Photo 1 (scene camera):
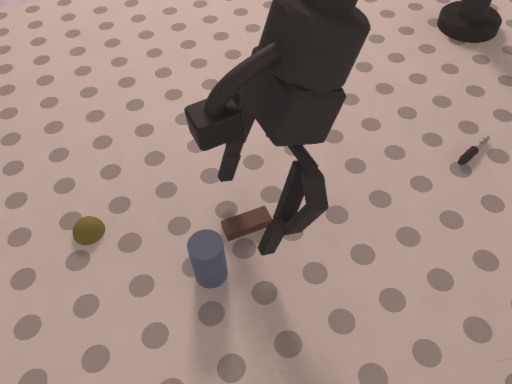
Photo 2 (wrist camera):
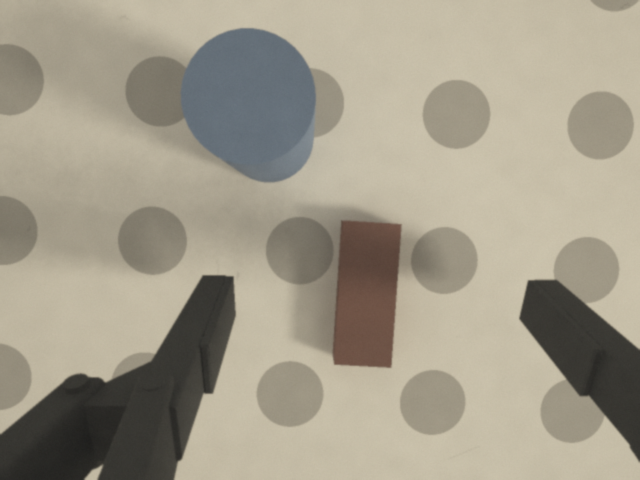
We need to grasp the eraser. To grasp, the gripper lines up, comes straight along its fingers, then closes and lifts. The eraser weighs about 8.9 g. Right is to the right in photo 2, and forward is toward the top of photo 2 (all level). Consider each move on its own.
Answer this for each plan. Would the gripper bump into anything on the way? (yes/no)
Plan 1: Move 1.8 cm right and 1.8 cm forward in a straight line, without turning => no
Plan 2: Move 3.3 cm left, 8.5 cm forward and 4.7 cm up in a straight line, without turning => no
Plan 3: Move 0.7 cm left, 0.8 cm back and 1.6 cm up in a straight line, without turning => no
